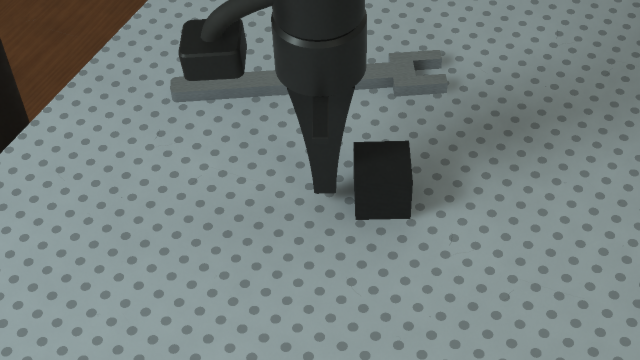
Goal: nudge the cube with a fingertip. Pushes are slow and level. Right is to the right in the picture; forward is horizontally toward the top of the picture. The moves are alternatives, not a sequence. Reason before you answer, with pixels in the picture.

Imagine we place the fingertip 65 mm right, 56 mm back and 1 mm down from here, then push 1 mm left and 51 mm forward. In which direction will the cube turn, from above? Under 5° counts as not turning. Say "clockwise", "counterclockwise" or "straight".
Center of mass: (382, 180)
Path: (414, 245) to (408, 193)
Looking along the push, its line passes 20 mm right of the center of mass.
Pushing on the right turns it counterclockwise.
Answer: counterclockwise

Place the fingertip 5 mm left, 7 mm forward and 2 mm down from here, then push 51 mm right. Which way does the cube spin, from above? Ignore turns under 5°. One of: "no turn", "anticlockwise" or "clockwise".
Center of mass: (382, 180)
Path: (318, 184) to (383, 183)
Looking along the push, its line passes 8 mm left of the center of mass.
Pushing on the left turns it clockwise.
Answer: clockwise

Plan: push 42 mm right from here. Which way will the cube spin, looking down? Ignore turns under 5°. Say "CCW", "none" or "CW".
Center of mass: (382, 180)
Path: (325, 189) to (379, 188)
The line of the push goes through the center of mass.
That leaves almost no lever to turn it.
Answer: none

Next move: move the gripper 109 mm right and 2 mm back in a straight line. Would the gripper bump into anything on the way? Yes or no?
Path of the gripper's tip: (325, 189) to (465, 189)
Height above the table: 12 mm to 12 mm
After 13 mm, a finger hits the cube at (354, 156).
Answer: Yes

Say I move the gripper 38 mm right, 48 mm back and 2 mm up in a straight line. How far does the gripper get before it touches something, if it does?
Path of the gripper's tip: (325, 189) to (377, 234)
Height above the table: 12 mm to 14 mm
After 21 mm, a finger hits the cube at (355, 171).
Answer: About 21 mm

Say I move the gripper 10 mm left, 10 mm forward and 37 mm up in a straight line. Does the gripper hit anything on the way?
Path of the gripper's tip: (325, 189) to (310, 146)
Height above the table: 12 mm to 49 mm
Nothing is in the way.
Answer: No.

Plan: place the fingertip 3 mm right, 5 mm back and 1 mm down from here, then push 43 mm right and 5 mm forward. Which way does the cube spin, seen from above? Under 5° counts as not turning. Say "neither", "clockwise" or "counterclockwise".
Center of mass: (382, 180)
Path: (328, 194) to (384, 188)
The line of the push goes through the center of mass.
That leaves almost no lever to turn it.
Answer: neither

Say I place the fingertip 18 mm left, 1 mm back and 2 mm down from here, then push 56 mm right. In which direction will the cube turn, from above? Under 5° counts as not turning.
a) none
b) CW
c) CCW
Center of mass: (382, 180)
Path: (302, 192) to (374, 190)
The line of the push goes through the center of mass.
That leaves almost no lever to turn it.
Answer: a
